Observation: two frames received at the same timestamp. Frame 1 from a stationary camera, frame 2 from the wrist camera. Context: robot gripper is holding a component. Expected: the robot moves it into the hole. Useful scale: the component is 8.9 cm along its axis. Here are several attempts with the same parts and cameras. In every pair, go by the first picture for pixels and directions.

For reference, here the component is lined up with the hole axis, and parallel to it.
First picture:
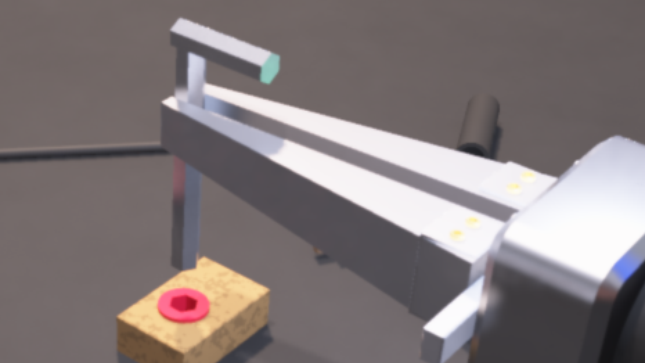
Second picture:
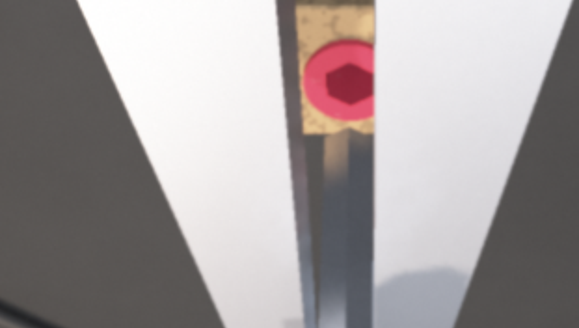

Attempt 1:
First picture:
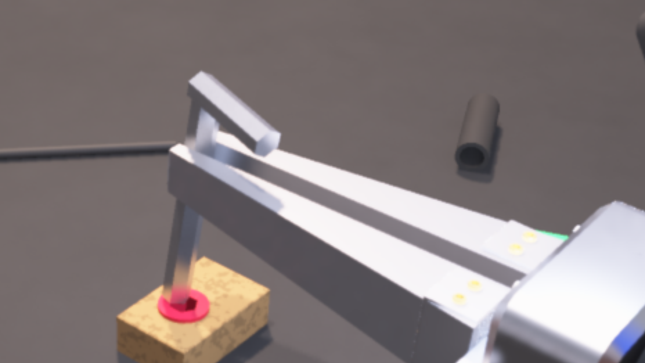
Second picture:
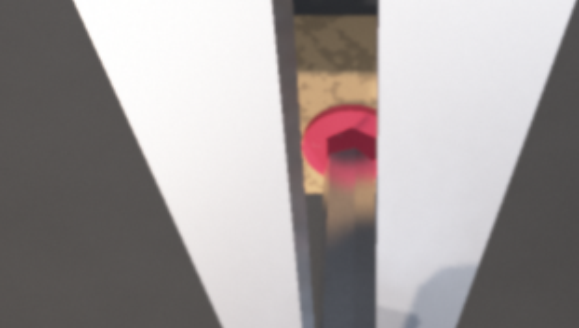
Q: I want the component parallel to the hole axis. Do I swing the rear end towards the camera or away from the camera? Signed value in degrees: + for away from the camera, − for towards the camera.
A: 5

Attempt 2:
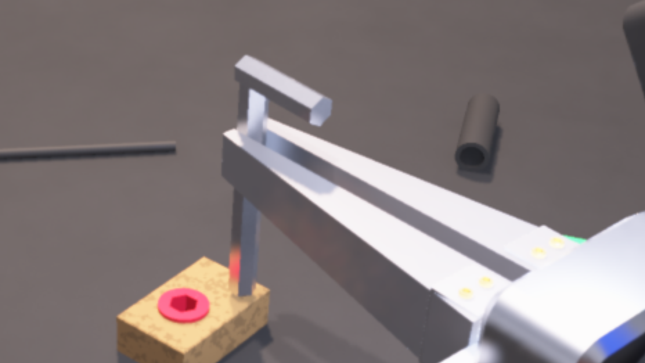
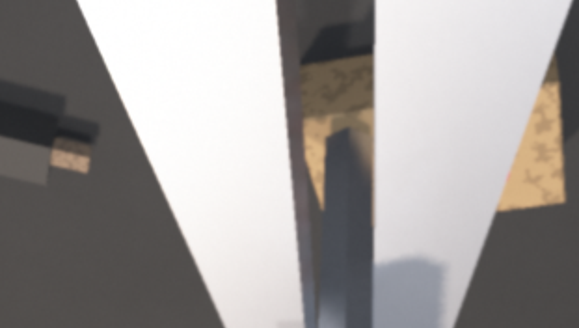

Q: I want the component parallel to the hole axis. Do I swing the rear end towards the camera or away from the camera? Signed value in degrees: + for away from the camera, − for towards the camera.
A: 0

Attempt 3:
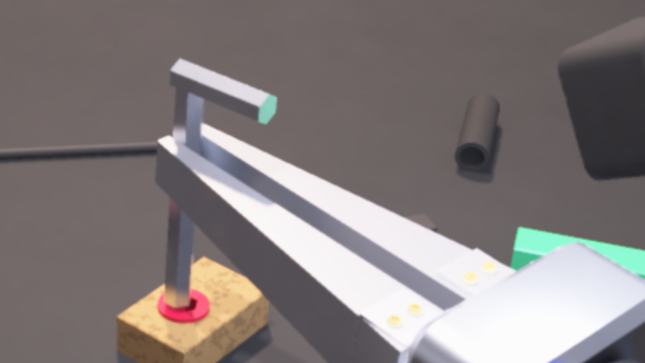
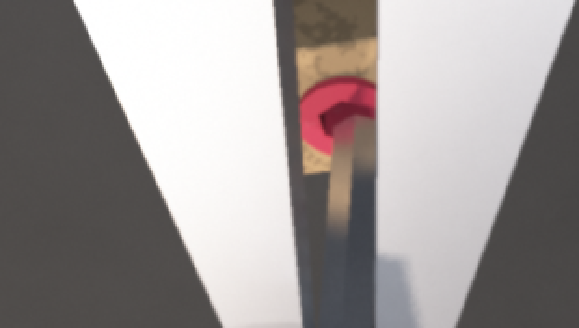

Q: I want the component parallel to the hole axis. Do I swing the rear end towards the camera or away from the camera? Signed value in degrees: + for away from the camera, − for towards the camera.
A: -2

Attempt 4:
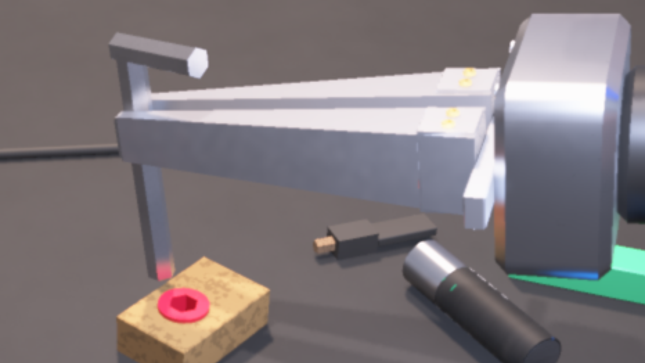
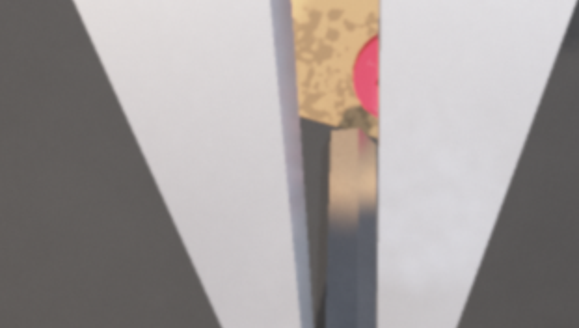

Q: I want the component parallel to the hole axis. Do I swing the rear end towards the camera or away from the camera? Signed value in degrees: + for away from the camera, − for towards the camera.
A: -7
